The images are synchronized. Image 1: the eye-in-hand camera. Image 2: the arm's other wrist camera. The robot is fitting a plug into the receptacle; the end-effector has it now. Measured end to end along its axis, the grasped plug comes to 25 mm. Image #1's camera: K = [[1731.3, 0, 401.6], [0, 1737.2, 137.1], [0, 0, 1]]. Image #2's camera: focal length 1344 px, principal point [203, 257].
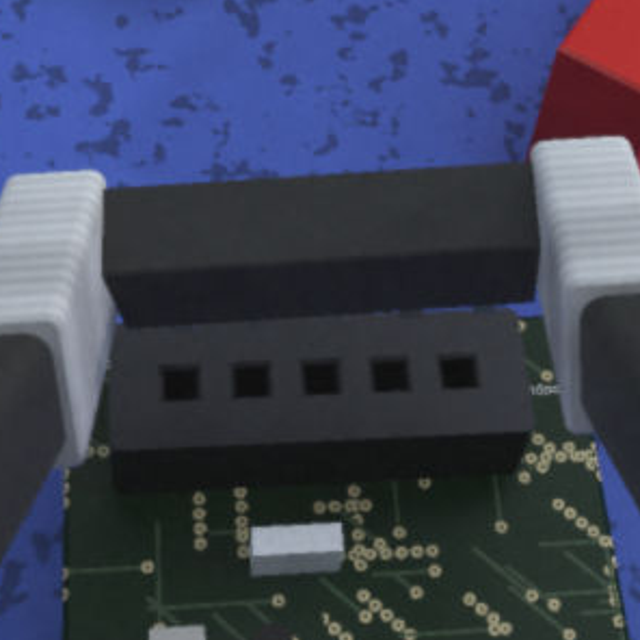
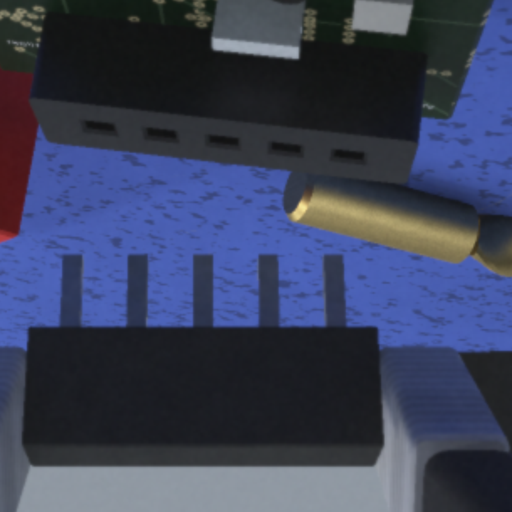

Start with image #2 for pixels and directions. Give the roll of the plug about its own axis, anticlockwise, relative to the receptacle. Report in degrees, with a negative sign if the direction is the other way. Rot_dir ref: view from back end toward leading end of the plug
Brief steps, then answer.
Across its leading end, its midline runs from [63, 257] to [342, 257]
Matched to the receptacle, that would run from [64, 259] to [342, 255]
So it's rolled about 2° clockwise
So: -2
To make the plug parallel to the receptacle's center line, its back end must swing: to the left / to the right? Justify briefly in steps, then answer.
Leading end at [203, 257]
20 mm back along its center line: [203, 413]
If it were straight, that would be at [179, 417]
The difference has a component of 22.1 px to the right
At about 8.43 px/mm, that's 22.1 / 8.43 = 2.6 mm
Its back end leans asin(2.6 / 20) = 7° that way, so its leading end points to the left
So: Left
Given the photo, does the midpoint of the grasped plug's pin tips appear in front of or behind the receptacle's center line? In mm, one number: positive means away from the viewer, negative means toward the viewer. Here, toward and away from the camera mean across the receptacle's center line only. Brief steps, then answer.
Image #2: leading end at [203, 257], receptacle at [223, 142]
Image #1: leading end at [335, 312], receptacle at [321, 376]
Let g be the gap along the axis, d the offset away from image #2's camera, and s the offset to the right in image #2
s ≈ -0.4 mm
In image #2 it looks 14.4 mm out along the axis: 0.94 g + 0.34 d = 14.4
In image #1 it looks 6.9 mm out along the axis: 0.47 g + 0.88 d - 0.11 s = 6.9
Solving: g = 15.5 mm, d = -0.5 mm
So: -0.5
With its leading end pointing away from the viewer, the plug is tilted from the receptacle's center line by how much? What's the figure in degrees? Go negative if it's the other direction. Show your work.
If it were straight, the plug would be seen about 75° from end-on
It's seen about 66° from end-on
Its back end leans 75 - 66 = 9° toward the viewer, so its leading end points away from the viewer
So: 9
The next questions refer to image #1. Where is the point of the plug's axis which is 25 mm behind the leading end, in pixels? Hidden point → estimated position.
[319, 217]
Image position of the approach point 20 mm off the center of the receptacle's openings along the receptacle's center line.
[334, 287]
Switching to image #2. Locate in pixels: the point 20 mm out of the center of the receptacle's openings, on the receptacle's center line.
[201, 294]
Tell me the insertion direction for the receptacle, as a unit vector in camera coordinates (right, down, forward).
[0.14, -0.96, 0.26]
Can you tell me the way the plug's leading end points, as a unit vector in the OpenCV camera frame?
[0.00, -0.92, 0.40]
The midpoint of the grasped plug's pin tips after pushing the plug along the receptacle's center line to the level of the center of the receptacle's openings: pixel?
[219, 140]
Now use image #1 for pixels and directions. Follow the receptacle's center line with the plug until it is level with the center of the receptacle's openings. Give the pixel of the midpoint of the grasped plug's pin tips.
[324, 380]
